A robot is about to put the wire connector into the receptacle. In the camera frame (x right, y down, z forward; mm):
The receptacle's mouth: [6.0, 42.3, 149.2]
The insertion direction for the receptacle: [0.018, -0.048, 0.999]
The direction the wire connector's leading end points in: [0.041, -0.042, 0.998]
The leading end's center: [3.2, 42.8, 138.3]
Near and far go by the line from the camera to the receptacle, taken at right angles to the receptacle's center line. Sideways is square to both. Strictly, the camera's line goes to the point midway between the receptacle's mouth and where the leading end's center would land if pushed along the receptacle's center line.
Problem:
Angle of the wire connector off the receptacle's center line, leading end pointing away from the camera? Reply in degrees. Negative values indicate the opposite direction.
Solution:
0

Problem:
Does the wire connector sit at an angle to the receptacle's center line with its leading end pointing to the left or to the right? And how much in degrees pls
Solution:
1 degree right

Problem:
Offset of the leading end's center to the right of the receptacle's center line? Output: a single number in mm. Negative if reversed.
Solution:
-3
